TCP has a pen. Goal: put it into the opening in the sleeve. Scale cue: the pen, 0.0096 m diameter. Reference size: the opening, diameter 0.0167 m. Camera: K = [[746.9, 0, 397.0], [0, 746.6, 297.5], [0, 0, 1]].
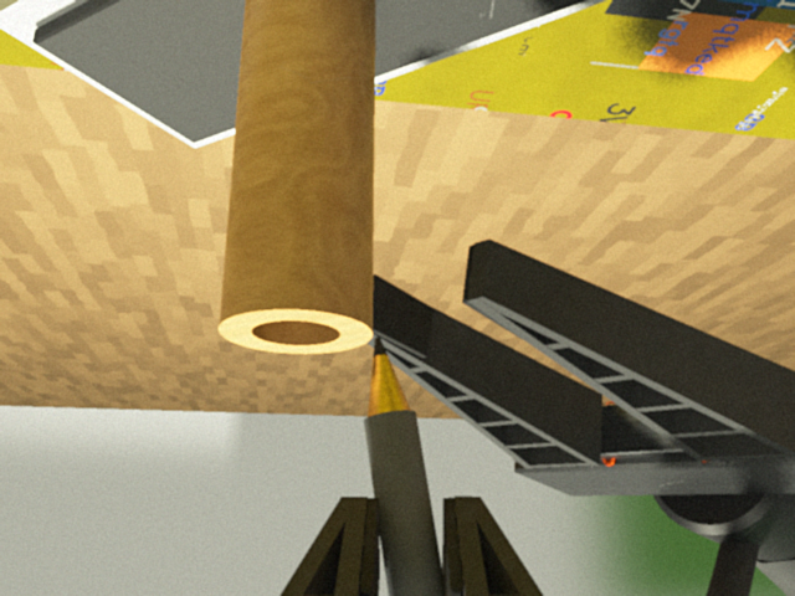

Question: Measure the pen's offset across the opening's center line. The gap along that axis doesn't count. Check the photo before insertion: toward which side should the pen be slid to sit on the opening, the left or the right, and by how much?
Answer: The left, 15 mm

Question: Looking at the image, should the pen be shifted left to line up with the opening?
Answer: Yes

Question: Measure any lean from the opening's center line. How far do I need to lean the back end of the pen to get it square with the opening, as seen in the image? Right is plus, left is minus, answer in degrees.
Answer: -9°

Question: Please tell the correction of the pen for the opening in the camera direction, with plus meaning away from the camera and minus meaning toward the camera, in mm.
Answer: +2 mm

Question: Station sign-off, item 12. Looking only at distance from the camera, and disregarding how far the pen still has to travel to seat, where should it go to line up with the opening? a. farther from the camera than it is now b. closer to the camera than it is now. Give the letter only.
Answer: a
